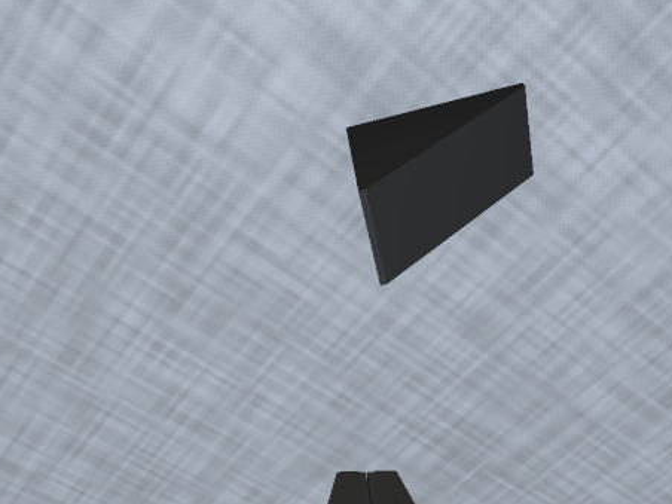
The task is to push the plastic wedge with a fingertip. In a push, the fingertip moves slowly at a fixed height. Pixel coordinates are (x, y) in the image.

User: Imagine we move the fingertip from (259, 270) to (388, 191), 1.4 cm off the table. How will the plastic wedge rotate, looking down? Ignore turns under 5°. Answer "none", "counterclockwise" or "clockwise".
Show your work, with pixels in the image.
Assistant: In the image, it goes mostly right.
The center of mass is at (422, 176). Projected to the push's height, it's at (421, 172).
The push's line passes through the center of mass.
Pushing right, through the center of mass, slides it with almost no turn.
Answer: none
